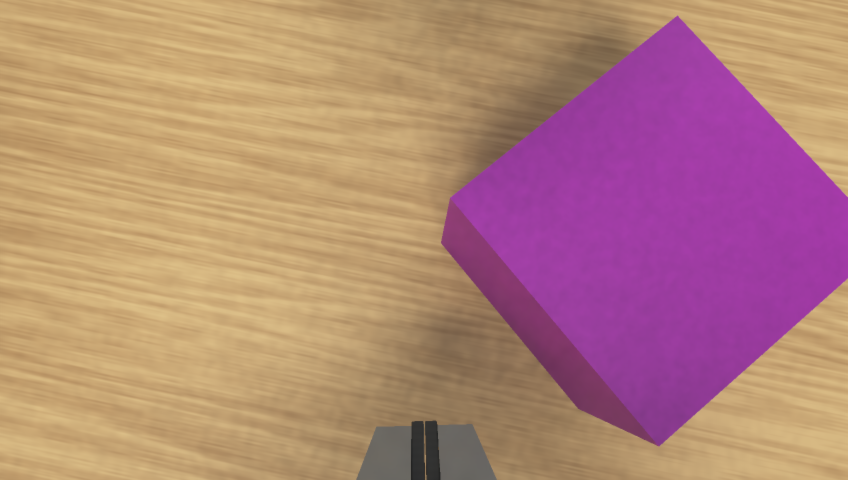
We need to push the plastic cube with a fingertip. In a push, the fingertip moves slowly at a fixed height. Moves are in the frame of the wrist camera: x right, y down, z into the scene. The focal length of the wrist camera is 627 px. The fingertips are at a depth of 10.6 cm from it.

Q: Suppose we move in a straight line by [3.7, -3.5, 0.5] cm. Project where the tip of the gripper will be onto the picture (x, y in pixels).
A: [633, 252]

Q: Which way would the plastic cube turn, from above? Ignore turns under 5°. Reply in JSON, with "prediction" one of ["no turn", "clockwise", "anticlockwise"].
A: {"prediction": "no turn"}

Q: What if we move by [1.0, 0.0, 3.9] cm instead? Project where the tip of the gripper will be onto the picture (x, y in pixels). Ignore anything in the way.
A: [468, 400]

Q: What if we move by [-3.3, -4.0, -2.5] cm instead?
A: [172, 217]

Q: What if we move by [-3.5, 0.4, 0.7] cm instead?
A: [233, 470]
